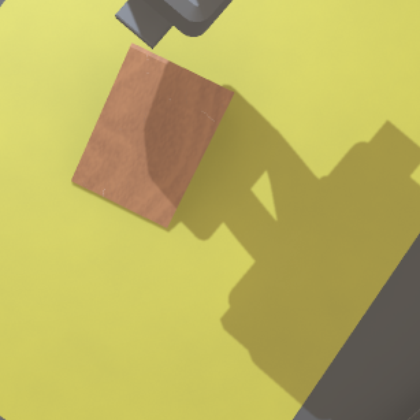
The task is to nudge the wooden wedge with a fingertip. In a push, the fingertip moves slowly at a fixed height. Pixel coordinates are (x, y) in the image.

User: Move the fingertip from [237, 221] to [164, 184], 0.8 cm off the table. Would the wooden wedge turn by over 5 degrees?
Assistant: Yes.
